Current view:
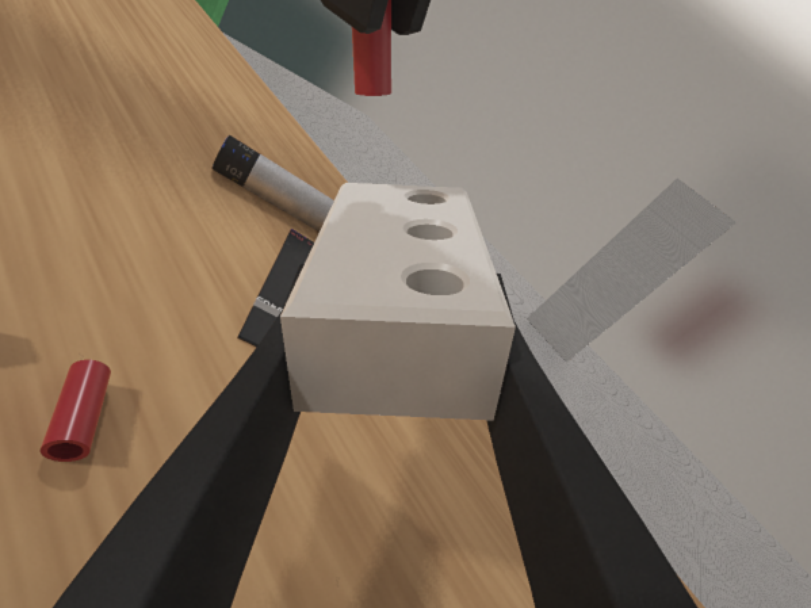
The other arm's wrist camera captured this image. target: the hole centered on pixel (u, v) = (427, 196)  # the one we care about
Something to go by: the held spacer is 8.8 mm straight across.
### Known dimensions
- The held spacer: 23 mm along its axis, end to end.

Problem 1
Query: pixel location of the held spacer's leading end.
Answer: (373, 93)
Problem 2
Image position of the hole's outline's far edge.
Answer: (426, 190)
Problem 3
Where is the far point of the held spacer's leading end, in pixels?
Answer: (374, 90)
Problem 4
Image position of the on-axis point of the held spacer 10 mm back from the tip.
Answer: (371, 43)
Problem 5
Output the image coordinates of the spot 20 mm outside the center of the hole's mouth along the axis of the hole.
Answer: (433, 113)
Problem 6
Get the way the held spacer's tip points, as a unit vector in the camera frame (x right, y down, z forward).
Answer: [-0.01, 0.81, 0.59]
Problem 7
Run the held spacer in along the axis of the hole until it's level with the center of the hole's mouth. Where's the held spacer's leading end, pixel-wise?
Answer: (372, 191)
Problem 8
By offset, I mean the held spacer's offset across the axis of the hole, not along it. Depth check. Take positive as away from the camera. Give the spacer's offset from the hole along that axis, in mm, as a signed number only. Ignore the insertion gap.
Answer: +3
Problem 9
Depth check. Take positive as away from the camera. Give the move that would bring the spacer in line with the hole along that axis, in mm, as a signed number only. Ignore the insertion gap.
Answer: -3
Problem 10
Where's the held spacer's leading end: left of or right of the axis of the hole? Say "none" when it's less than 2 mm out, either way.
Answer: left
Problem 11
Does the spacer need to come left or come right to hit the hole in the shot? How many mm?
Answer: Right, 15 mm
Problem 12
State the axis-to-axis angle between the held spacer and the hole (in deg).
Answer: 3°
